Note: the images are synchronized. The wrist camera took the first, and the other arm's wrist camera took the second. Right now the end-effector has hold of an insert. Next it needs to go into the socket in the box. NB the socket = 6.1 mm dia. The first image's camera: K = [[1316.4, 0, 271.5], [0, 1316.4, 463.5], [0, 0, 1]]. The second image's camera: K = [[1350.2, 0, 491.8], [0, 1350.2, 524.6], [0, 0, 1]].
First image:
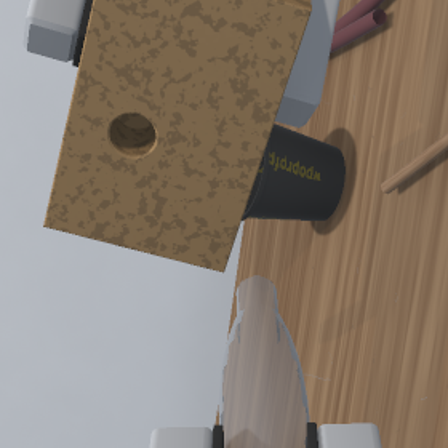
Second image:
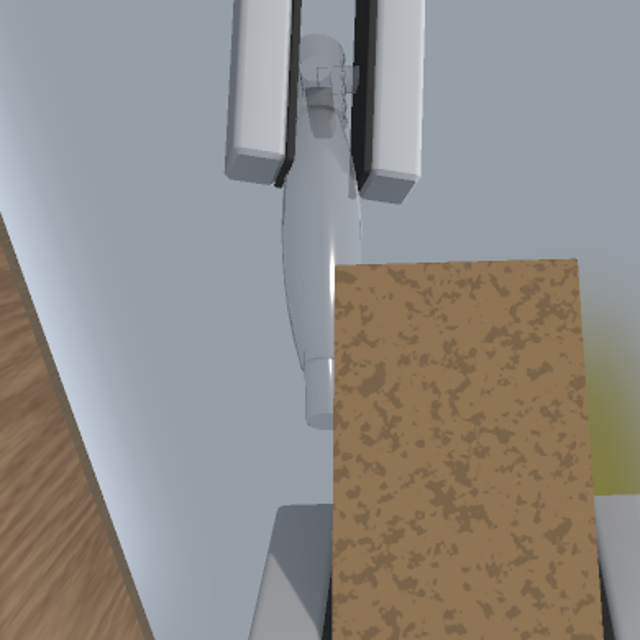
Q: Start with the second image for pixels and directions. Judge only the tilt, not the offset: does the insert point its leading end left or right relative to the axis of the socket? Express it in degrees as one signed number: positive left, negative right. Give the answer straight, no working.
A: -2

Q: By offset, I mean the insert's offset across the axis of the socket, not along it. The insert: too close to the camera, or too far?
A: Too far

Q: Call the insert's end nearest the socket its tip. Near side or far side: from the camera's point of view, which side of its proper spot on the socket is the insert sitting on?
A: Far side

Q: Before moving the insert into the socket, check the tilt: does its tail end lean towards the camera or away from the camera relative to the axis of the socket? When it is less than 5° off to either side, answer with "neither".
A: neither

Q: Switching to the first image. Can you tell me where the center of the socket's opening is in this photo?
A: (132, 136)

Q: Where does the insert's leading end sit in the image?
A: (256, 292)

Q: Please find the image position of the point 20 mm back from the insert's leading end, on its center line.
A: (261, 376)

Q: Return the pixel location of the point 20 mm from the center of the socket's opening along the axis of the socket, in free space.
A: (120, 214)

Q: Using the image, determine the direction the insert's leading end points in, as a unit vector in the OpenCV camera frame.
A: [-0.04, -0.65, 0.76]

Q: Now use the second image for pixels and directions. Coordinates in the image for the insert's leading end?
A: (327, 421)

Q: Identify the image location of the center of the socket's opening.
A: (494, 360)

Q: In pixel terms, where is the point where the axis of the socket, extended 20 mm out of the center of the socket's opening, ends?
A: (488, 220)

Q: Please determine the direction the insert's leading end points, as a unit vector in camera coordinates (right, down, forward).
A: [0.07, 0.94, -0.33]

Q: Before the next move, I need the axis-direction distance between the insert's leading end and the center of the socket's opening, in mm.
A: 1.0

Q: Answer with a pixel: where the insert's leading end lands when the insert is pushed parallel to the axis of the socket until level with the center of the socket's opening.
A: (327, 428)

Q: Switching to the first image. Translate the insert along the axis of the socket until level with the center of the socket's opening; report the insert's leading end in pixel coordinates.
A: (256, 288)
